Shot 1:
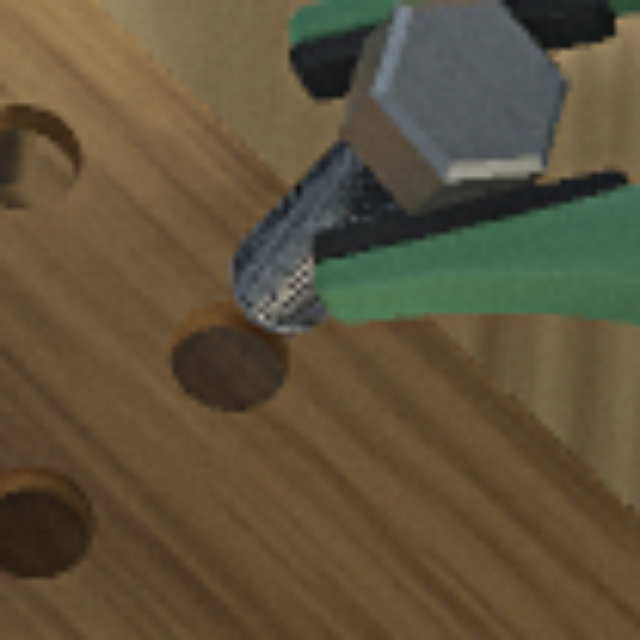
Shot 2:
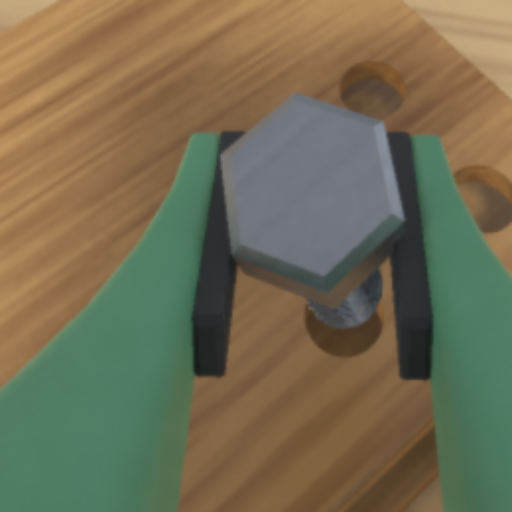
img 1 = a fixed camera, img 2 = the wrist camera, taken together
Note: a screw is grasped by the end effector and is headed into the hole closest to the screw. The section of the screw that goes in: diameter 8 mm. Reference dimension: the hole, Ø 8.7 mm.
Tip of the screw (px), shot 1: x=280, y=283
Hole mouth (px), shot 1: x=229, y=356
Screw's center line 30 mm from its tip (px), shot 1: x=442, y=117
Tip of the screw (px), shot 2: x=344, y=285
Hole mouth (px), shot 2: x=344, y=315
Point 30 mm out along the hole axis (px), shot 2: x=349, y=165
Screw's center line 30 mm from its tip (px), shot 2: x=316, y=205
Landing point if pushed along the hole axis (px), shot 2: x=342, y=337
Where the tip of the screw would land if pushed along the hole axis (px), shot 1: x=262, y=358

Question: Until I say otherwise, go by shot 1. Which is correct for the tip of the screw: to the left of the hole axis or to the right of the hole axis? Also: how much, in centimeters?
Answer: Right, 0.23 cm

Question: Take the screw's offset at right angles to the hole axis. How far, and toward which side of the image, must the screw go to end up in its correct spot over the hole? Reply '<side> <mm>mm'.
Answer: left 2.3mm

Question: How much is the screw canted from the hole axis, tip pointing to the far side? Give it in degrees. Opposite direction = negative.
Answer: 1

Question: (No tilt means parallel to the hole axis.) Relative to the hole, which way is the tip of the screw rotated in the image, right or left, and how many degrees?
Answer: Left, 15 degrees

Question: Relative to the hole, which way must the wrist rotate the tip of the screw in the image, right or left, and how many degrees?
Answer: Right, 15 degrees

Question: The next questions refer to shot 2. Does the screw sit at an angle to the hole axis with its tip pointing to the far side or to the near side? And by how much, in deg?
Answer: Far side, 14 degrees

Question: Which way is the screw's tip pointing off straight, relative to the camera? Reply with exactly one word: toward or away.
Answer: away
